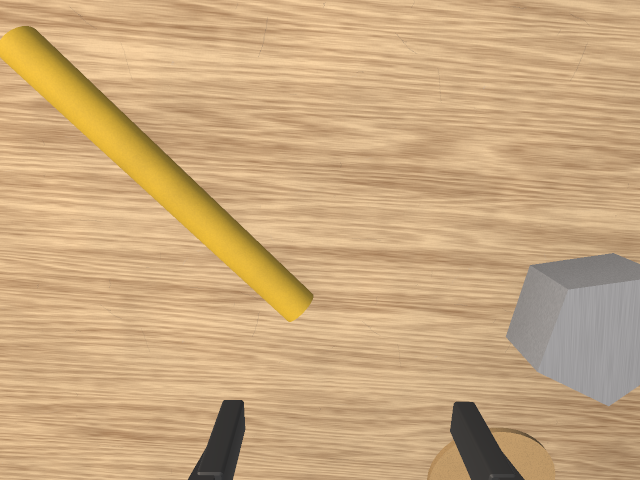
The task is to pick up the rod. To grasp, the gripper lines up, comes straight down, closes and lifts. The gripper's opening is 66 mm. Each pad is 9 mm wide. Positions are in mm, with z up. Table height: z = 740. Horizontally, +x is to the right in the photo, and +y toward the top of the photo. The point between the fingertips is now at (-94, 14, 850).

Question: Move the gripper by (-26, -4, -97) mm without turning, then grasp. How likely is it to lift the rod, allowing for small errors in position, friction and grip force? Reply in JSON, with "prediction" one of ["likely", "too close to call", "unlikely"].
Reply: {"prediction": "too close to call"}
